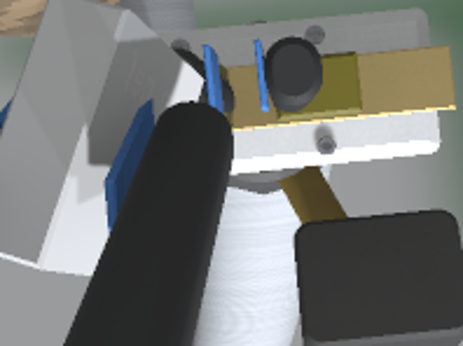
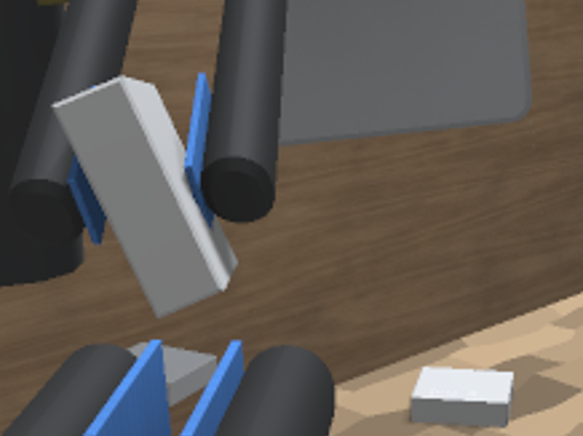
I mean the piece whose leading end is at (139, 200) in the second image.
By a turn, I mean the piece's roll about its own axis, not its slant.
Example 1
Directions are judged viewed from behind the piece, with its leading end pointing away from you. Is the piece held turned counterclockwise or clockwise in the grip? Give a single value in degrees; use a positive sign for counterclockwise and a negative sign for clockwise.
-16
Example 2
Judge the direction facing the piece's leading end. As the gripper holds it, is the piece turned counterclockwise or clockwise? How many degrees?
Counterclockwise, 16 degrees
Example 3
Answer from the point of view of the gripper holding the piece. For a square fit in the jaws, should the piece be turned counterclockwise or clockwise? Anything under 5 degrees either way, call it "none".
Counterclockwise
